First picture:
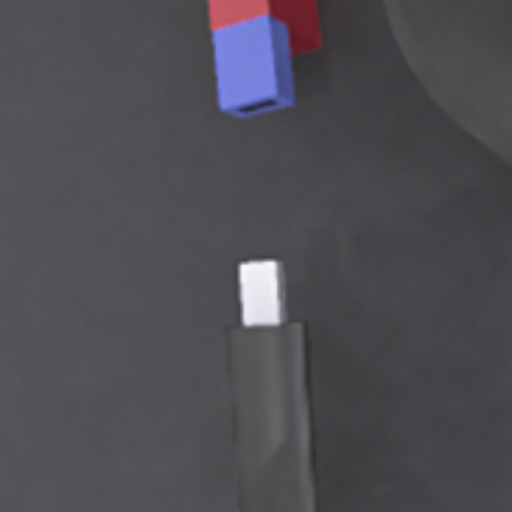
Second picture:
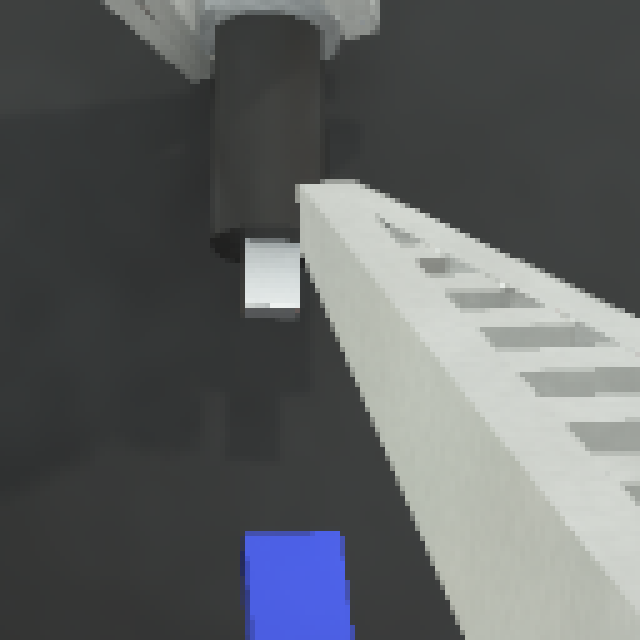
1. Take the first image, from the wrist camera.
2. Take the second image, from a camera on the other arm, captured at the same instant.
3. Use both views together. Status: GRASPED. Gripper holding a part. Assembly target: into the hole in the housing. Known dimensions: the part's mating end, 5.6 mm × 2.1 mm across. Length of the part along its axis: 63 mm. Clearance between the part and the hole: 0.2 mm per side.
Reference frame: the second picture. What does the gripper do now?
Tilt the part's back end 4° left and 6° towards the camera, pivoting on its tip. Twist it 2° clockwise, as seen from its back end. Move the part 3.9 mm away from the camera. Then push it straight in.
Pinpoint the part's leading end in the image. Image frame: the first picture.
(261,262)
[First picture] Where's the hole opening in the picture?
(258,106)
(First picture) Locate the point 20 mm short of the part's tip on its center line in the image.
(271,404)
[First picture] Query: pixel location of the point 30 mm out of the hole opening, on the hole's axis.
(278,305)
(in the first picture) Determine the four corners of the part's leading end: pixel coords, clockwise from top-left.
(240,264), (274,261), (282,261), (247,264)
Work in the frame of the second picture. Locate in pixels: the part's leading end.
(271,312)
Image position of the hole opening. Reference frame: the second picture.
(289,545)
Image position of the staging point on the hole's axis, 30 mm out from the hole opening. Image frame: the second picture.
(264,285)
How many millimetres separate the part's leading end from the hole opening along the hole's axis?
24.1 mm
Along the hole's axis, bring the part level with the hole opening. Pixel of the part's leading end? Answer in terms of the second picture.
(292,527)
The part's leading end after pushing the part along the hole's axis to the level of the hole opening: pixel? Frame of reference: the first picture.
(244,100)
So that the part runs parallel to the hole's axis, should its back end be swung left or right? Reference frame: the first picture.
Right
